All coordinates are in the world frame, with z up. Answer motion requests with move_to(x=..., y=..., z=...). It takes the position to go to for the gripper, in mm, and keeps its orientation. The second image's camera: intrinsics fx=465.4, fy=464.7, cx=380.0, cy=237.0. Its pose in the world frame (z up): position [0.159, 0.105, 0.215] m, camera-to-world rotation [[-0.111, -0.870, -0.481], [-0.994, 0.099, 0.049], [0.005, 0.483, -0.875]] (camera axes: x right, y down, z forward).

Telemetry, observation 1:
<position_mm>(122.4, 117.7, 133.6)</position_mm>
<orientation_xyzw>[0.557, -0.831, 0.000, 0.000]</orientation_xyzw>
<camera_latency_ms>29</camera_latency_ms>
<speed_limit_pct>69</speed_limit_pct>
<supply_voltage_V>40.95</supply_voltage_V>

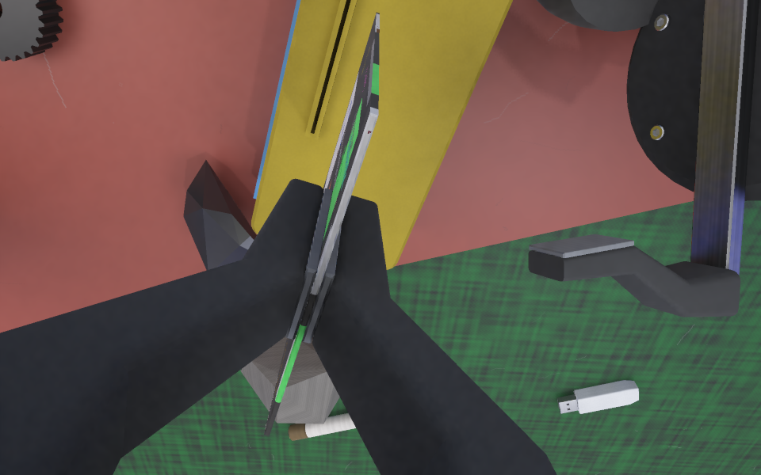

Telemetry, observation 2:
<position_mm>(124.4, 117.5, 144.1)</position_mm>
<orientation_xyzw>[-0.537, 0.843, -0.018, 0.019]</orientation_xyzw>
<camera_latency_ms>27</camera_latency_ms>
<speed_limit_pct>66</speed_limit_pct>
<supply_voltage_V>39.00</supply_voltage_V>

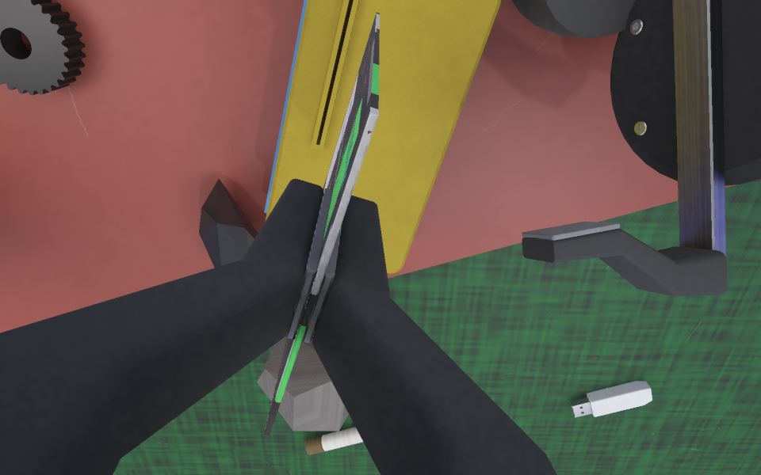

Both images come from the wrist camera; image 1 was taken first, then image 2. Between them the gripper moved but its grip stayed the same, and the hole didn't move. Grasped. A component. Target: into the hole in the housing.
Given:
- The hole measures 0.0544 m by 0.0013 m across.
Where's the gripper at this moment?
(124.4, 117.5, 144.1)
